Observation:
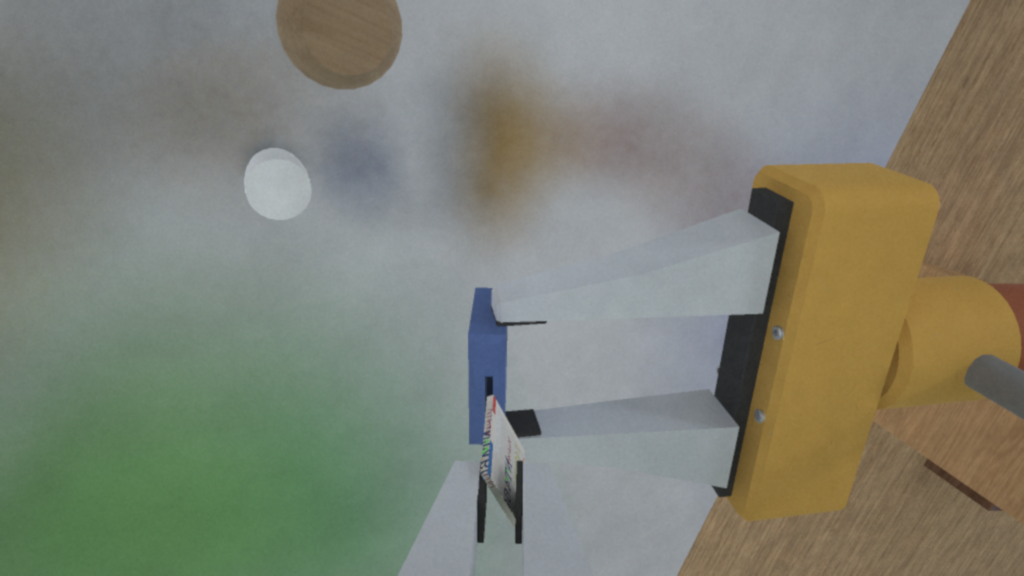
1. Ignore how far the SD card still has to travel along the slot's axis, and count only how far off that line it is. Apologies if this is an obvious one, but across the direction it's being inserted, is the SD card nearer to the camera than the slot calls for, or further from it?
nearer
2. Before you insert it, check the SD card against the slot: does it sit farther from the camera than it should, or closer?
Closer
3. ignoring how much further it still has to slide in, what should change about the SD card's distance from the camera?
make it farther
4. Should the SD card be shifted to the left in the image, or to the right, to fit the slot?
It should be shifted to the left.
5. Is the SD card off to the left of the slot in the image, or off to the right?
It's off to the right.
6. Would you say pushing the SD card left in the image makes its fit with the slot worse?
No
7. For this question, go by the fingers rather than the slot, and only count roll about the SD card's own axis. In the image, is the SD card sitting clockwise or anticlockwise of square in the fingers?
anticlockwise
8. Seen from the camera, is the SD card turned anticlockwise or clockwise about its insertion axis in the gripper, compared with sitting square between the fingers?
Anticlockwise
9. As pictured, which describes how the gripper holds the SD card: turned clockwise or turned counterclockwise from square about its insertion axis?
It's held turned counterclockwise from square.
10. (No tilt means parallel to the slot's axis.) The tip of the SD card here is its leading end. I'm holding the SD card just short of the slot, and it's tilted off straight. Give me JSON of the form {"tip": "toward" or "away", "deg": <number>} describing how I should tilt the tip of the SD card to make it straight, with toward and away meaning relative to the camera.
{"tip": "away", "deg": 4}
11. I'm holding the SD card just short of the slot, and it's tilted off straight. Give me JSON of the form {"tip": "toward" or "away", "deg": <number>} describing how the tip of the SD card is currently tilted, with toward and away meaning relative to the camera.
{"tip": "toward", "deg": 4}
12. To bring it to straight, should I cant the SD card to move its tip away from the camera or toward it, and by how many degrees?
Tip away from the camera, 4°
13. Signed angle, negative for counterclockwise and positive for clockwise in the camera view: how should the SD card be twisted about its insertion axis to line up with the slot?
25°
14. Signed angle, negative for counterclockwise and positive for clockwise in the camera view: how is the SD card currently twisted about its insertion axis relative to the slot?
-25°
